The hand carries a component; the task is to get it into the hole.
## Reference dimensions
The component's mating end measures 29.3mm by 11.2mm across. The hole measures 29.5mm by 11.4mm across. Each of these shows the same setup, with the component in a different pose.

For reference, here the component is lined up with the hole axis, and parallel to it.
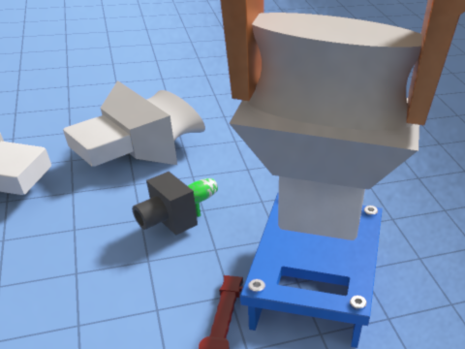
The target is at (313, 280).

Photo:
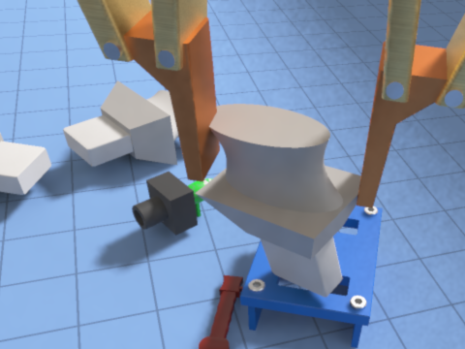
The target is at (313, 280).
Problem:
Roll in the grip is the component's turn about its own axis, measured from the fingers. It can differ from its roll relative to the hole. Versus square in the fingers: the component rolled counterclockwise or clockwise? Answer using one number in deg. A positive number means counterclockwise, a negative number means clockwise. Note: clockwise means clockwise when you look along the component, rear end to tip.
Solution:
-29
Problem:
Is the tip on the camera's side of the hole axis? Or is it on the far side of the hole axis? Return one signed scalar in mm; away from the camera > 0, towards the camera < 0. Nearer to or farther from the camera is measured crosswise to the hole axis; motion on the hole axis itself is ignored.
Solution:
-2.1
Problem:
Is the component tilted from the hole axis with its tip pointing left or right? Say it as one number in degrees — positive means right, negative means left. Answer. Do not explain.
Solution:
15
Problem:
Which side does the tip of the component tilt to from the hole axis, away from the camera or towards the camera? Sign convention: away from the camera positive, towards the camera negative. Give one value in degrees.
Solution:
2

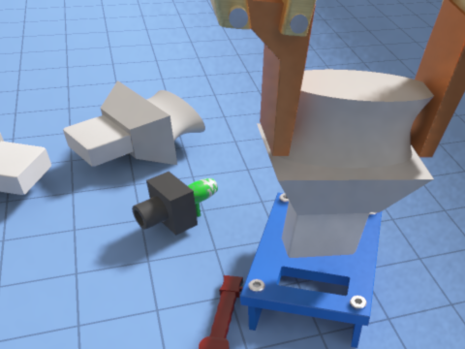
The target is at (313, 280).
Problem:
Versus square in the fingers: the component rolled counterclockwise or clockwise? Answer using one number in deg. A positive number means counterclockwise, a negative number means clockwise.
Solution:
0
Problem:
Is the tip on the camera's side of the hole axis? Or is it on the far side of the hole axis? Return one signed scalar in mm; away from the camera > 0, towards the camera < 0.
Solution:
7.6
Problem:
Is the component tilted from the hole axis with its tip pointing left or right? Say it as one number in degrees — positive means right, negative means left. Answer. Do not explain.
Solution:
-7
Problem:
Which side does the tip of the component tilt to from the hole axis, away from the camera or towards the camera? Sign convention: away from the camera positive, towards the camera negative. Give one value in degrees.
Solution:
1

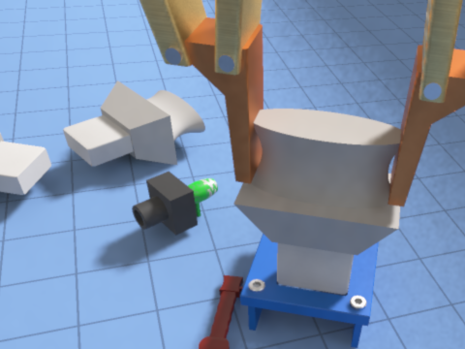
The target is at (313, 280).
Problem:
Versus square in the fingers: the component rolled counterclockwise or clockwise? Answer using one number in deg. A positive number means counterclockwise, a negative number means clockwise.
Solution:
0
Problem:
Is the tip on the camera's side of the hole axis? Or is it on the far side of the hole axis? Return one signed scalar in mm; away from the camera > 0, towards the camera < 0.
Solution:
0.0
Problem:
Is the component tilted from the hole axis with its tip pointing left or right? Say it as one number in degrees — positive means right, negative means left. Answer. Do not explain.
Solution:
0
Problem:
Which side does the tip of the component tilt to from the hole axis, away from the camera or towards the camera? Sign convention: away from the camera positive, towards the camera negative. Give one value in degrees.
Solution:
0

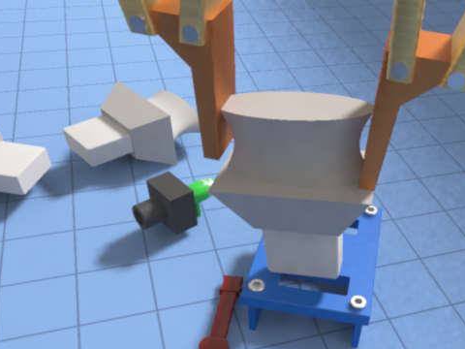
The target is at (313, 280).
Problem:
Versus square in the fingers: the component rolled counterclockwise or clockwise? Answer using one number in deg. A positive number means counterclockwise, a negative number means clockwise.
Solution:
0
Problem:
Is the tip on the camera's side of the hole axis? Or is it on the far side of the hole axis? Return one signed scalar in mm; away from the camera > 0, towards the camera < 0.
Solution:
2.8
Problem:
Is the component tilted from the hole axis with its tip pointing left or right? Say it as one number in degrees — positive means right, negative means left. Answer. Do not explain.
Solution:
7
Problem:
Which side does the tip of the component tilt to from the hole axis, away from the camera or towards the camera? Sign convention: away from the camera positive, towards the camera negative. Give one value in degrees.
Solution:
0

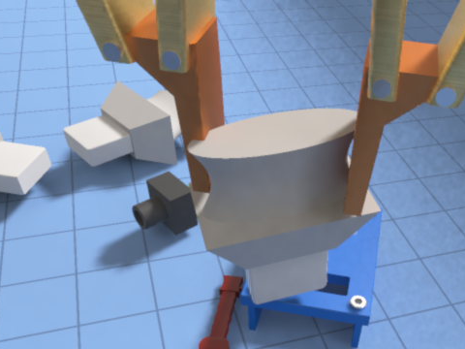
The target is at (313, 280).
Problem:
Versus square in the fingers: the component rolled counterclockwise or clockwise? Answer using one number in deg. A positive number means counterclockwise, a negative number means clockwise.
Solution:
28
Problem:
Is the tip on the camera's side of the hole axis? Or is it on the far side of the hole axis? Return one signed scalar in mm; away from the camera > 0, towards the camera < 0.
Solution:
-10.8
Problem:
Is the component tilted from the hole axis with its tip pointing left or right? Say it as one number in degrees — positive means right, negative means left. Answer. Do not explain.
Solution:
3
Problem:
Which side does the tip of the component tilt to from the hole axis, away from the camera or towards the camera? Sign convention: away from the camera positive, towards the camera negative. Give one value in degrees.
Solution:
5

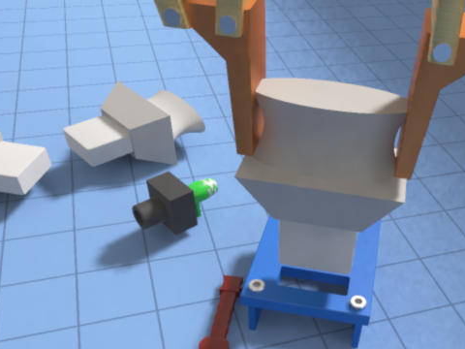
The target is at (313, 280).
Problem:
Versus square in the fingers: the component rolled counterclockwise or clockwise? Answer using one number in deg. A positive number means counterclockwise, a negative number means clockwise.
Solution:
0
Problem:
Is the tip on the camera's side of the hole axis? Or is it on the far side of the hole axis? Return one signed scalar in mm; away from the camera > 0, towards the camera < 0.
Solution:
2.2
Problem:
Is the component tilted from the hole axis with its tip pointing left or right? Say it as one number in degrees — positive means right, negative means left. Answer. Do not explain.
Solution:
0
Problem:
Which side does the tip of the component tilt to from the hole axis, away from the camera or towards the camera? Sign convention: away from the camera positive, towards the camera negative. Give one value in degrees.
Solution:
0

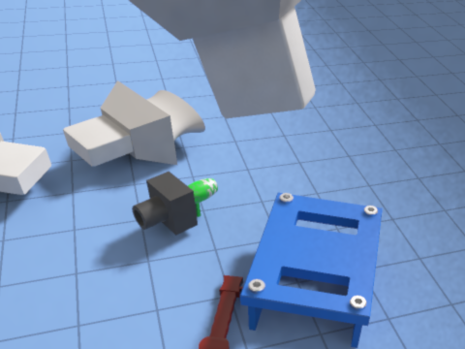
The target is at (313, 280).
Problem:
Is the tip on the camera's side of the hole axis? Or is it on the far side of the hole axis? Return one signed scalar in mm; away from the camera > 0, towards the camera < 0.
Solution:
3.5
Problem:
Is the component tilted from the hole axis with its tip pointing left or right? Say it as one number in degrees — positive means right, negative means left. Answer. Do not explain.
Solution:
19
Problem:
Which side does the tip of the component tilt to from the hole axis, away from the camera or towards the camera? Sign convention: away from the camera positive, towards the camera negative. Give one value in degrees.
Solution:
-6
